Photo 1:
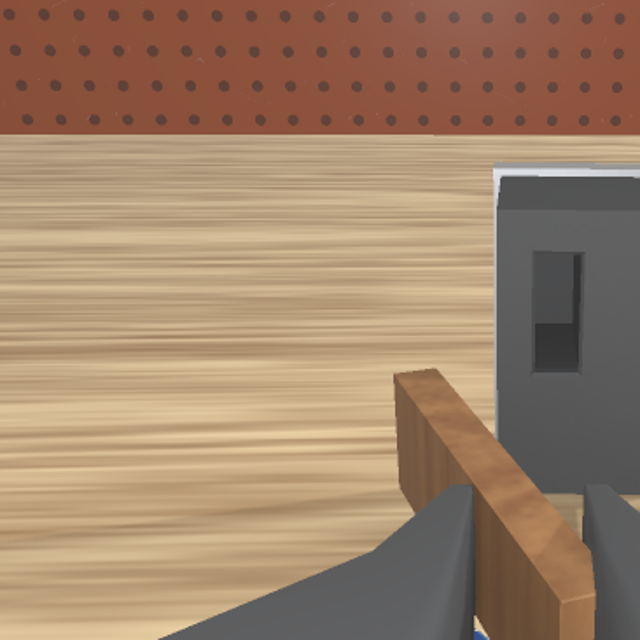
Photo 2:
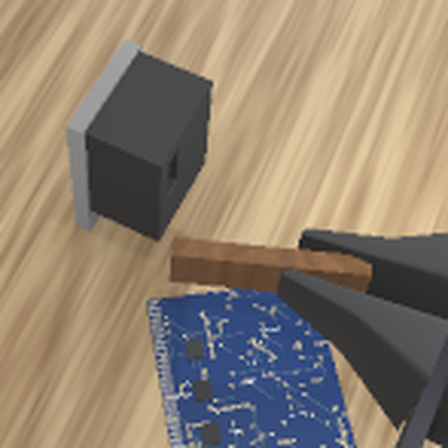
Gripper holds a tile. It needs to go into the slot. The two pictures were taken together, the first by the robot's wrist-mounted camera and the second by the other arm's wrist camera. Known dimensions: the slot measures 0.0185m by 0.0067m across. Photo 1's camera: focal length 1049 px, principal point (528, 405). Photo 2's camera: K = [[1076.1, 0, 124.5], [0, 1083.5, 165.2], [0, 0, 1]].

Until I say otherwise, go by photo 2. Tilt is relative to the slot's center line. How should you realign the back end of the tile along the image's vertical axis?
Tilt it down
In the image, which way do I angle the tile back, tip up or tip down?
Tip up
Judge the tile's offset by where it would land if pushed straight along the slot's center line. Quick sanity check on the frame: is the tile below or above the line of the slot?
Below
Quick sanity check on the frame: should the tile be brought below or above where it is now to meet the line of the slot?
Above
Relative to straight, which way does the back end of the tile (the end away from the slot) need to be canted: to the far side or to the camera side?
Camera side
